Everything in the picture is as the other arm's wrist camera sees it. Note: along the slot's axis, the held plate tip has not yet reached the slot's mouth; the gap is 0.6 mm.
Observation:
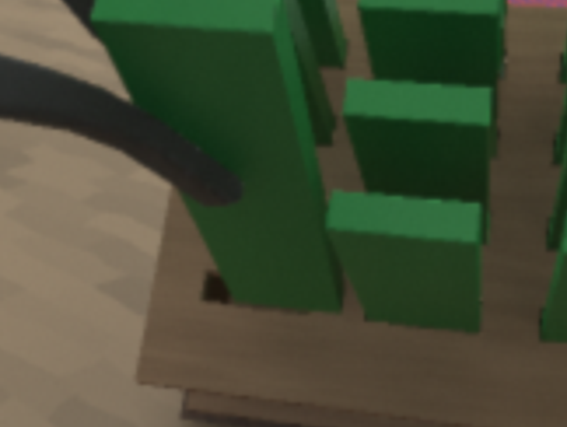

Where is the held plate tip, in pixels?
[290, 294]
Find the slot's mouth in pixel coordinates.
[257, 291]
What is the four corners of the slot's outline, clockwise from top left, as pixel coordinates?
[207, 270], [313, 282], [308, 313], [202, 301]
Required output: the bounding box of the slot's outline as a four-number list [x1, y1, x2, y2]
[202, 270, 313, 313]
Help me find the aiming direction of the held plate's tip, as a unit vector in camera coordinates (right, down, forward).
[0.13, 0.42, 0.90]
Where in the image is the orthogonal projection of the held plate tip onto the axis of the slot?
[256, 290]
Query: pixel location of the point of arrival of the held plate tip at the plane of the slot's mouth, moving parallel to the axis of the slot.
[290, 295]
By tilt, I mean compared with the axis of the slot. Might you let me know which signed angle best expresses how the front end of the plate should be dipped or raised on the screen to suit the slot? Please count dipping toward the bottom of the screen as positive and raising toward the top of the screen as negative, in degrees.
-5°
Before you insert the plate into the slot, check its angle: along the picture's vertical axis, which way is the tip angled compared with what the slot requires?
Down
